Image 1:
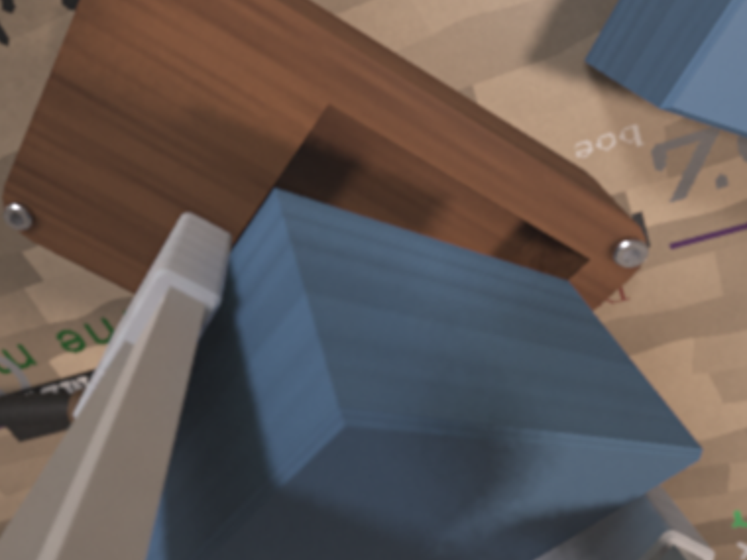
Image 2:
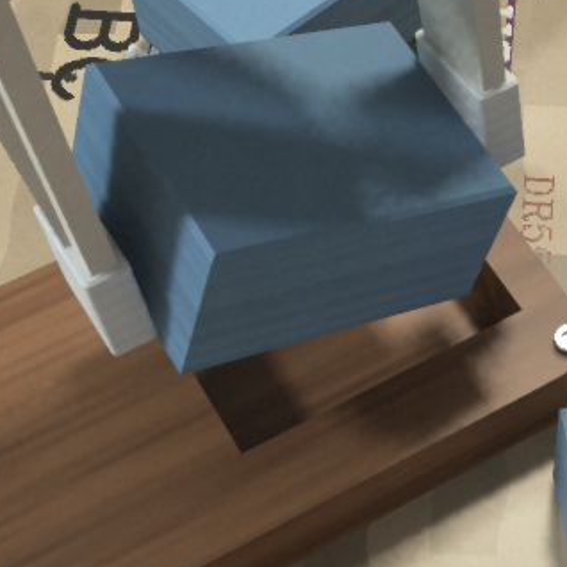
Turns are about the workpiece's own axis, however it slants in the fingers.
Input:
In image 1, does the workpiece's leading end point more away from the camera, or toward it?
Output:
away
